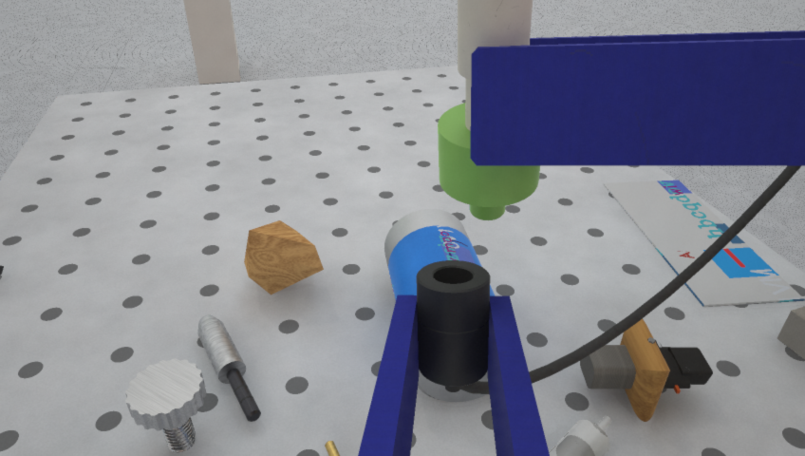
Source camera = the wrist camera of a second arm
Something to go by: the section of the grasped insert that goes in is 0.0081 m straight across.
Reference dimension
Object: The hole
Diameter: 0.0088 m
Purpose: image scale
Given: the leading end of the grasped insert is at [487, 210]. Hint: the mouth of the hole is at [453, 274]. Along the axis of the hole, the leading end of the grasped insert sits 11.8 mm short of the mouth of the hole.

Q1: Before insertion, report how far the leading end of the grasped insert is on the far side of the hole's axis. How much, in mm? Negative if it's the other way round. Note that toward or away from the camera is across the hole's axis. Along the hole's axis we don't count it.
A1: +9.8
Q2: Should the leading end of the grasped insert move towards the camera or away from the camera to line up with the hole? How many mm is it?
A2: 9.8 mm towards
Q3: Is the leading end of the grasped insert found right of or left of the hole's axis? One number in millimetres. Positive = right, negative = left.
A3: +7.5
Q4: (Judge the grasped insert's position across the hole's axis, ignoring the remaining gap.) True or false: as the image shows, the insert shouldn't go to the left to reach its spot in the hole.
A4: False
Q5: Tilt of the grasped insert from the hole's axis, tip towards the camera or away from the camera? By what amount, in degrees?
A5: 18° away
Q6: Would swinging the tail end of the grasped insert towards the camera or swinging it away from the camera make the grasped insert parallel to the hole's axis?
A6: away
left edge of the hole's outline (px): [433, 273]
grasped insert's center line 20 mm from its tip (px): [490, 133]
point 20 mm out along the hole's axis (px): [453, 187]
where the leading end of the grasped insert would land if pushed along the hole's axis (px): [486, 257]
